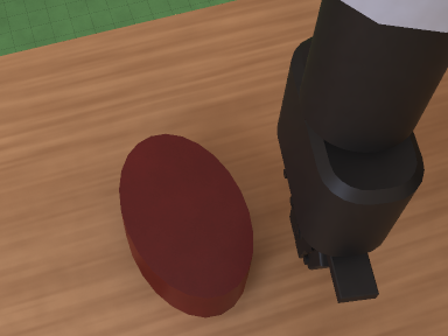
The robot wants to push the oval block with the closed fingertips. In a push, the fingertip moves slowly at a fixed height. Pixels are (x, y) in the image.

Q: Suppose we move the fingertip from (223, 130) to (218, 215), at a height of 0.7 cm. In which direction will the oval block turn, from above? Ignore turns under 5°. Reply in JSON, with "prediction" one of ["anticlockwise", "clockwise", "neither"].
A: {"prediction": "clockwise"}
